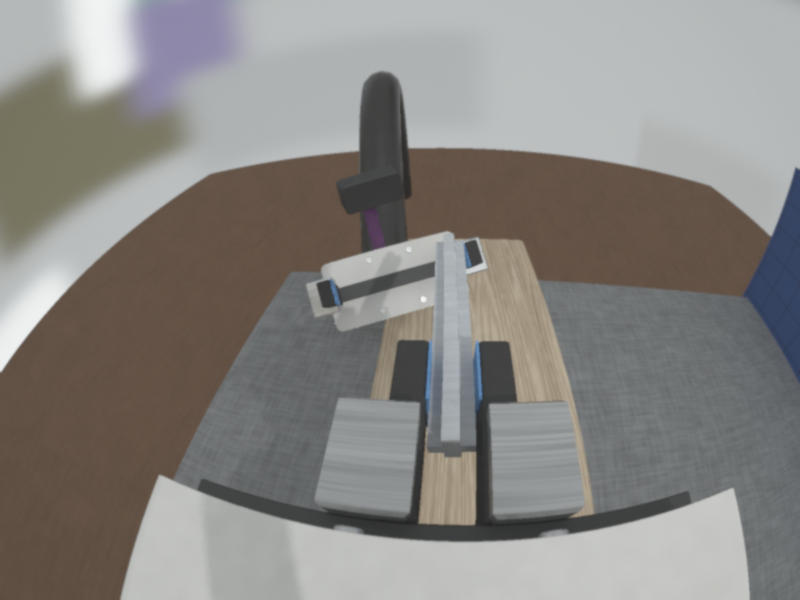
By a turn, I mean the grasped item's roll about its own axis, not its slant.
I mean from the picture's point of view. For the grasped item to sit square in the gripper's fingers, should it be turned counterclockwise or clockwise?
Clockwise
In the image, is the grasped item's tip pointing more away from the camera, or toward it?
Away
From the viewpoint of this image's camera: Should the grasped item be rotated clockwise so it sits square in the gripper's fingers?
Yes
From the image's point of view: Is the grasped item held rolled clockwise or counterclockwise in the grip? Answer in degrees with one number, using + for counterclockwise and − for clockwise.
6
